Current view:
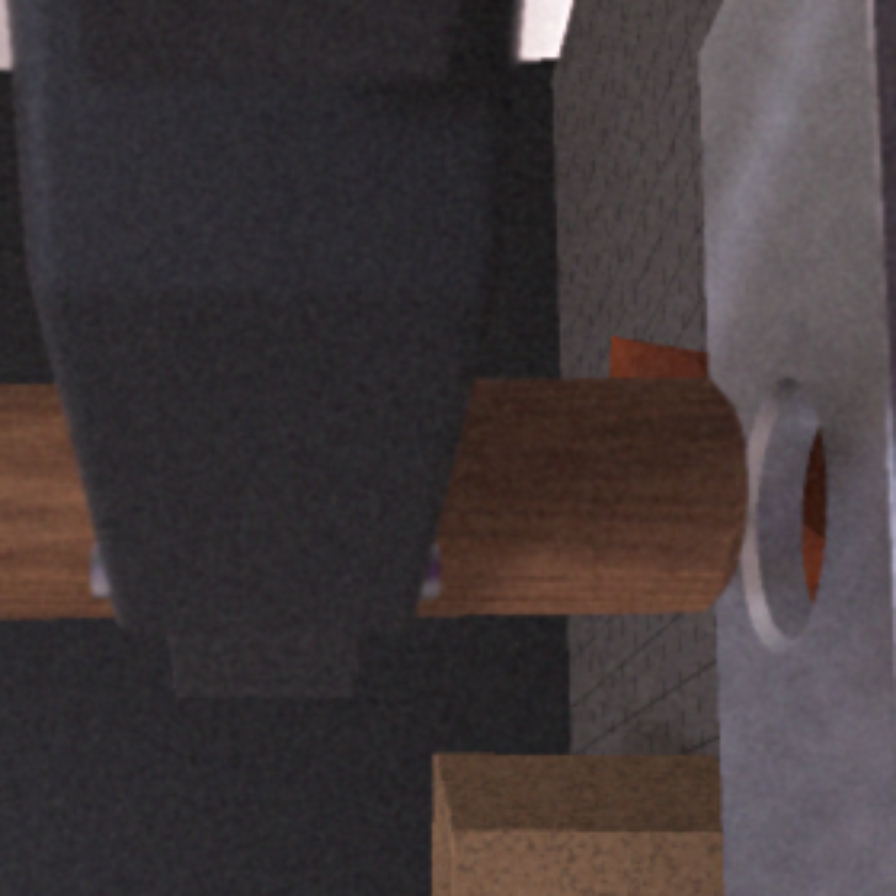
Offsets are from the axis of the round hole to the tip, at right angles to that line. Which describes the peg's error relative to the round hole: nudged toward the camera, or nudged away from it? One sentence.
It's nudged toward the camera.
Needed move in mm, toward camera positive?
-3.6 mm
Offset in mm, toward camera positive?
3.6 mm
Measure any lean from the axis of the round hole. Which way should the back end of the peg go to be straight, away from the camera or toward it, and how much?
Away from the camera, 2 degrees.
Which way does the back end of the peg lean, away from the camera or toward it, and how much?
Toward the camera, 2 degrees.
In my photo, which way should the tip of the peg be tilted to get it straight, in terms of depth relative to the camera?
Toward the camera
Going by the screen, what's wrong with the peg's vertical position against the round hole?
It's high
